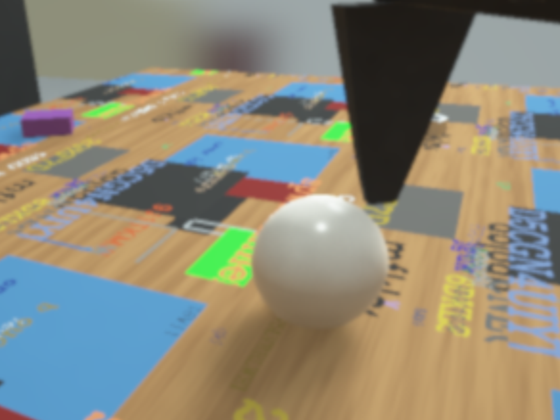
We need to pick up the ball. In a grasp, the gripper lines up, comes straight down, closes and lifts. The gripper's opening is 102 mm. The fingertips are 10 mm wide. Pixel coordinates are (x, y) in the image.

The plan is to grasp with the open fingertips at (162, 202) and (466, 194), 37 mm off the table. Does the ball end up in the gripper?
No
